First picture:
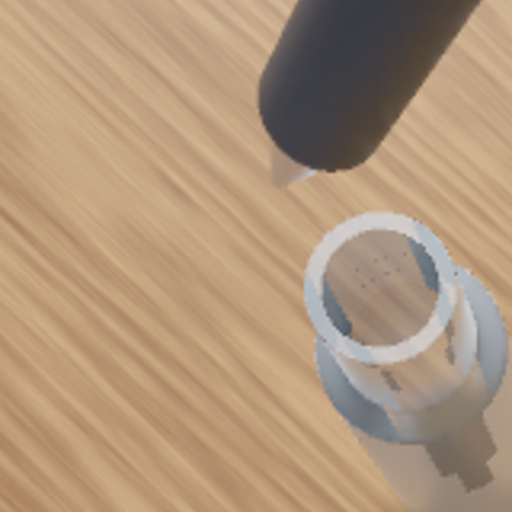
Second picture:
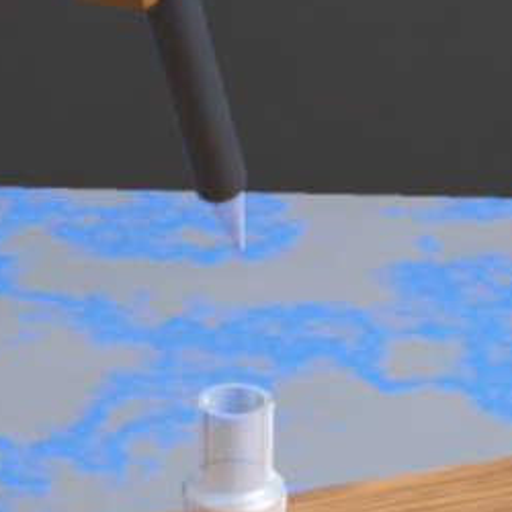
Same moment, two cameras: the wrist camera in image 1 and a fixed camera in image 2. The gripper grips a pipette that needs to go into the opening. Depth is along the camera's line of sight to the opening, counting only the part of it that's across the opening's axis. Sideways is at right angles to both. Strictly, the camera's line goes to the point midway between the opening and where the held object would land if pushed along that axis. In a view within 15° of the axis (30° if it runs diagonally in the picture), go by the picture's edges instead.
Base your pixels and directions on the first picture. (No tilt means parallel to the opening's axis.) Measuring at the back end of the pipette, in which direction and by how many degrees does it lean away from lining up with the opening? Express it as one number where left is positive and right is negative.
-19°
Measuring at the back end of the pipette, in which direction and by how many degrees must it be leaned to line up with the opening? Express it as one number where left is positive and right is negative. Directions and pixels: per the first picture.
+19°
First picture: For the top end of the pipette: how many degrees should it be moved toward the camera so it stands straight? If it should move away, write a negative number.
-13°
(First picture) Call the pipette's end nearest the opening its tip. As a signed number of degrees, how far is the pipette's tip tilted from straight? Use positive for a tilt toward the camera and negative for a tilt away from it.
-13°
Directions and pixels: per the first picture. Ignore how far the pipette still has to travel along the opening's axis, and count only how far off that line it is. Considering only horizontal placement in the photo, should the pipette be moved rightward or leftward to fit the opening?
It should be moved rightward.
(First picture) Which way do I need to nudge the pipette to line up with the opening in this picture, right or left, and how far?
Right, 3 mm
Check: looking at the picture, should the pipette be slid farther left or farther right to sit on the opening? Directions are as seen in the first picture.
Farther right
